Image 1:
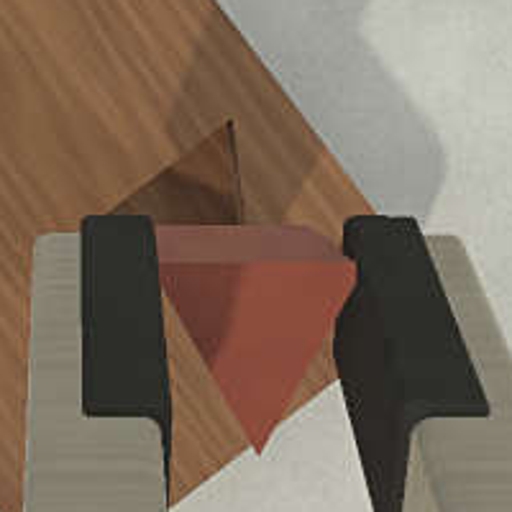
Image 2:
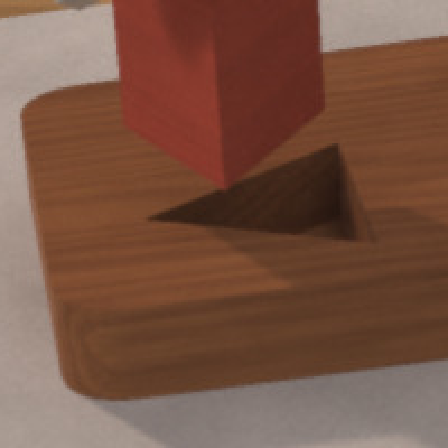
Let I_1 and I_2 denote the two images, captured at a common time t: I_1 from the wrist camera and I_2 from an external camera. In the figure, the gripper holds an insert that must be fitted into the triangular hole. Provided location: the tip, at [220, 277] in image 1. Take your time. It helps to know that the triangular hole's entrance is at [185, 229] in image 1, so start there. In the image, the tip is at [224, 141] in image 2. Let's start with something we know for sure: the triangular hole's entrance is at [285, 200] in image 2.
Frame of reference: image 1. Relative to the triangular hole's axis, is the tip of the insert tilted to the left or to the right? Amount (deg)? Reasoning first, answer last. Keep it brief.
Tip at [220, 277]
30 mm back along its center line: [247, 313]
If it were straight, that would be at [247, 313]
The difference has a component of 0.0 px to the left
At about 8.68 px/mm, that's 0.0 / 8.68 = 0.0 mm
Its tail end leans asin(0.0 / 30) = 0° that way
=> 0 degrees

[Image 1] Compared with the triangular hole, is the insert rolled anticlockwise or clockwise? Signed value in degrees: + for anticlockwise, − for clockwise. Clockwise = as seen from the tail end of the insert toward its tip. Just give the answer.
-37

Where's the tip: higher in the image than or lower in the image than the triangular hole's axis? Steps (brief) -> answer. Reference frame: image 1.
Tip at [220, 277], triangular hole at [185, 229]
Gap along the axis ≈ 8.6 mm
Pushed straight in, it lands at [214, 268]
Its miss has a component of 39.0 px toward the bottom of the picture
Scale that way ≈ 7.18 px/mm
Offset = 39.0 / 7.18 = 5.4 mm
=> Lower

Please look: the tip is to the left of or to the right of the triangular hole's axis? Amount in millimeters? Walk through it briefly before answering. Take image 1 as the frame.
Tip at [220, 277], triangular hole at [185, 229]
Gap along the axis ≈ 8.6 mm
Pushed straight in, it lands at [214, 268]
Its miss has a component of 28.4 px to the right
Scale that way ≈ 7.08 px/mm
Offset = 28.4 / 7.08 = 4.0 mm
=> Right, 4.0 mm

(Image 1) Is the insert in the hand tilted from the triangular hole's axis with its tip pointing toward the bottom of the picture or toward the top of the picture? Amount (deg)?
0 degrees

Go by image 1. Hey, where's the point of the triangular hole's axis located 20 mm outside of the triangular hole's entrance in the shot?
[197, 246]

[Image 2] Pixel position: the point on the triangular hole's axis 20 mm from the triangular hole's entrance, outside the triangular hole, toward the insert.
[275, 43]

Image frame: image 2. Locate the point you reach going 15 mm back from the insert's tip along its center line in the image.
[215, 21]

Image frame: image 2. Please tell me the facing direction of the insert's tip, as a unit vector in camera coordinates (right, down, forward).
[0.13, 0.85, 0.52]

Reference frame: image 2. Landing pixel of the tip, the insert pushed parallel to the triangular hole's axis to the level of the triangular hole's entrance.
[229, 208]
